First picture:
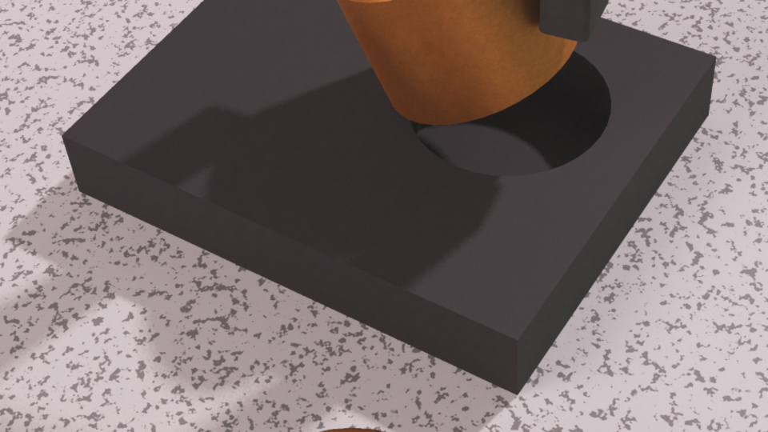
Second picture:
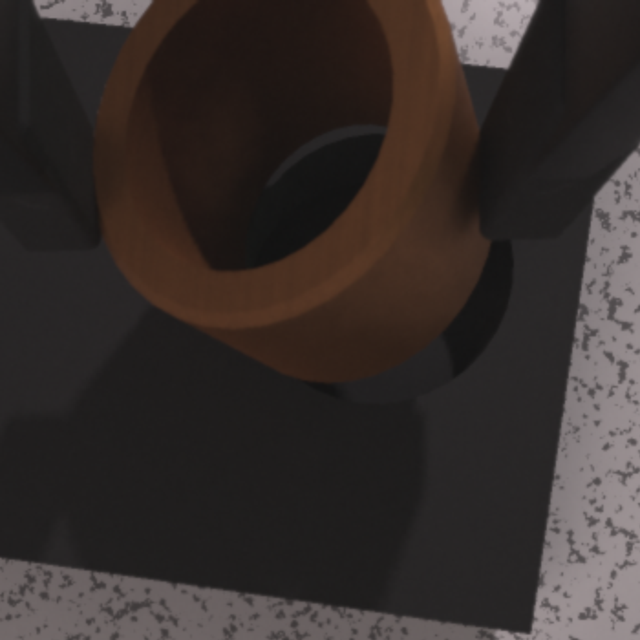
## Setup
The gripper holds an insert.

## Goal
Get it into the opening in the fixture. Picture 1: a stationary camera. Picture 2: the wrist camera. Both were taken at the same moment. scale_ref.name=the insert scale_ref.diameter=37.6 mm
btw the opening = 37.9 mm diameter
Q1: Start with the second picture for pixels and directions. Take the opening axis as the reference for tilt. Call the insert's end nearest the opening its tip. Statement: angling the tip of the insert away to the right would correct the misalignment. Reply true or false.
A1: false
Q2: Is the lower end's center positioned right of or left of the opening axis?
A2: left
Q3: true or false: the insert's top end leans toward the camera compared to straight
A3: true
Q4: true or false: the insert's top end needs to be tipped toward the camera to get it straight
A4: false
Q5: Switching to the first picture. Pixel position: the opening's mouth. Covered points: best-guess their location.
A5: (508, 102)
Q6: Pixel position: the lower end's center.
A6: (482, 56)
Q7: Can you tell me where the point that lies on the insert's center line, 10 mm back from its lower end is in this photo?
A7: (462, 13)
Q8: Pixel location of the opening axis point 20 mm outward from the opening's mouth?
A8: (508, 20)
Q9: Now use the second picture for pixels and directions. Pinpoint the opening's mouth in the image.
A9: (376, 268)
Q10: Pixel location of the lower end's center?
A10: (342, 235)
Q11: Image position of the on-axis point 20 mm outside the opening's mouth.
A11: (397, 201)
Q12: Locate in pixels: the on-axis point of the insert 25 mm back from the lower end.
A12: (262, 139)
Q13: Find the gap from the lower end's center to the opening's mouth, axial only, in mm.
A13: 8.9 mm
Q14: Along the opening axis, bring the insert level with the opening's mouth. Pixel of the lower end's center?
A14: (337, 262)
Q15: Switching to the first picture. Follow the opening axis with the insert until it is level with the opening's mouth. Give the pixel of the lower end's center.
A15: (483, 92)
